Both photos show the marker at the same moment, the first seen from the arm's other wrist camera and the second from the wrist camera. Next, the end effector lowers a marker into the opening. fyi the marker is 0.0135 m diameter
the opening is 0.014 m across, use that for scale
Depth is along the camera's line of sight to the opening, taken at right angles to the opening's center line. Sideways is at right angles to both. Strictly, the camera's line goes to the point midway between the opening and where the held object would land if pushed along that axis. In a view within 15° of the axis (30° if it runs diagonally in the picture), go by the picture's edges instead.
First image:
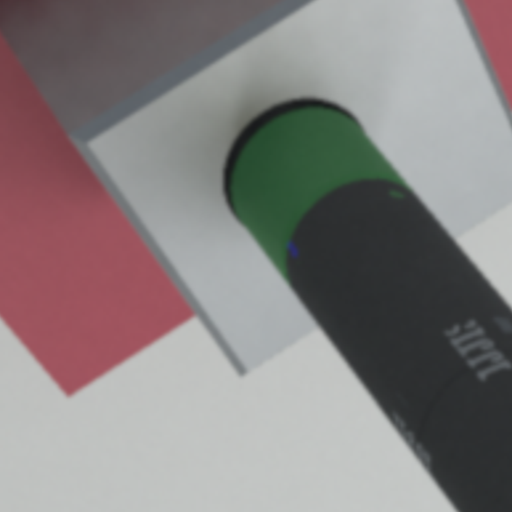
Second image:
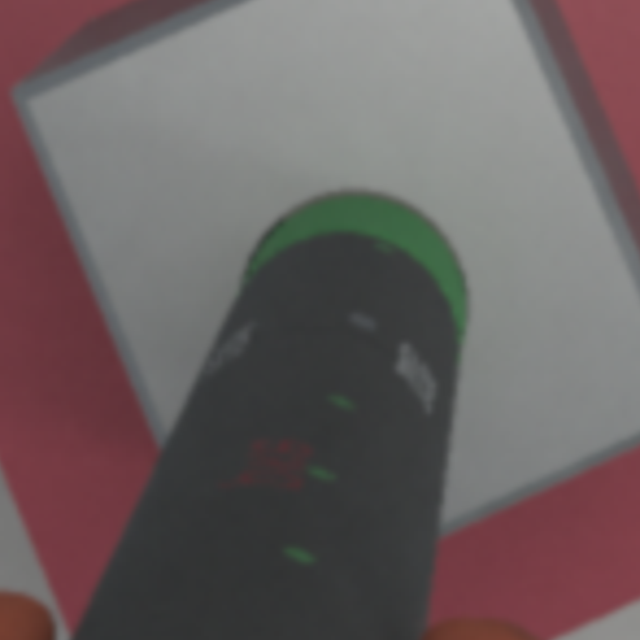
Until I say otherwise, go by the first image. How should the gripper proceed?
It's lined up and straight, so push it straight in.
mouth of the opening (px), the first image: (298, 170)
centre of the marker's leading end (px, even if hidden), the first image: (299, 173)
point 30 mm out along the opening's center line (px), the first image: (448, 368)
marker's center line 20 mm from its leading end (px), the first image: (400, 300)
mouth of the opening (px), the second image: (353, 307)
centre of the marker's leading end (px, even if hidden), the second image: (354, 307)
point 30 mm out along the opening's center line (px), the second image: (315, 441)
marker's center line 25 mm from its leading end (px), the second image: (324, 408)
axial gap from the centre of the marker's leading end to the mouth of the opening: 0.2 mm
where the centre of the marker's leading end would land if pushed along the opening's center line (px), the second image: (354, 306)
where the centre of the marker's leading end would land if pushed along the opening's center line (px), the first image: (298, 171)
